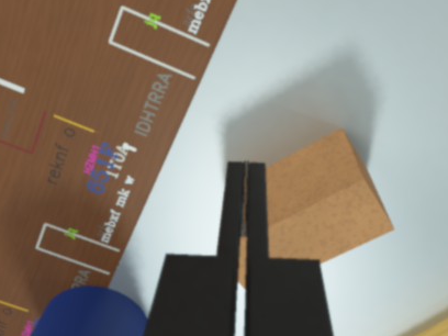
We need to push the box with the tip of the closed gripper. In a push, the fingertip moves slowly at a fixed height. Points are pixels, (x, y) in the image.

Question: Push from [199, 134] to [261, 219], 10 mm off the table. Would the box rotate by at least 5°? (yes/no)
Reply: yes
